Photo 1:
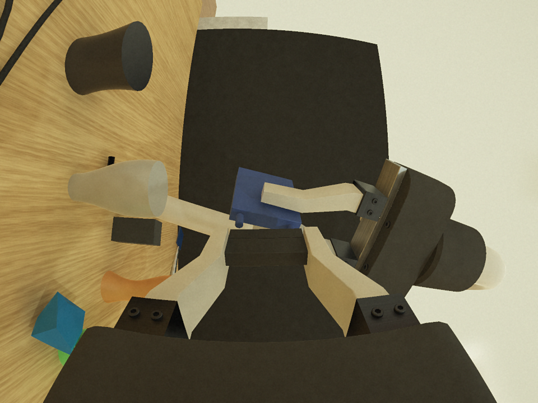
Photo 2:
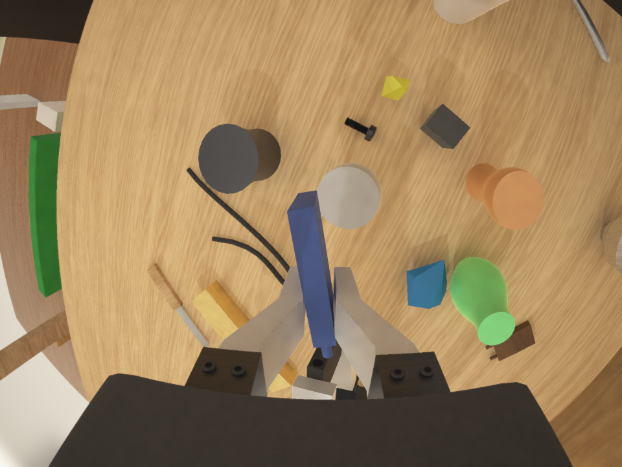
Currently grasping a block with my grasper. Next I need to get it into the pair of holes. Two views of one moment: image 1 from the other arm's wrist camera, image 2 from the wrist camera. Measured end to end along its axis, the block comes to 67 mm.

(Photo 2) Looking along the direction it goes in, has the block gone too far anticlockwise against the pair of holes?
Yes
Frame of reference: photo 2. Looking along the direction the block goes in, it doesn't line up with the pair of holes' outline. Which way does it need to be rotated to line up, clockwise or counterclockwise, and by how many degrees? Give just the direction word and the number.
clockwise 16.6
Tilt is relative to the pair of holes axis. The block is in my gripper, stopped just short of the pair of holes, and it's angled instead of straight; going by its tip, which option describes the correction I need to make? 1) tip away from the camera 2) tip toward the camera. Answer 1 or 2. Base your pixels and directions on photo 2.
1
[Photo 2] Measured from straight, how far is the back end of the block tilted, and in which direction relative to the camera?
3.3°, away from the camera
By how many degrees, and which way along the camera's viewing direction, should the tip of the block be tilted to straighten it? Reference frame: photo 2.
3.3° away from the camera
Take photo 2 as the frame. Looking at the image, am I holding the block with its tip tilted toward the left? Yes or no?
No
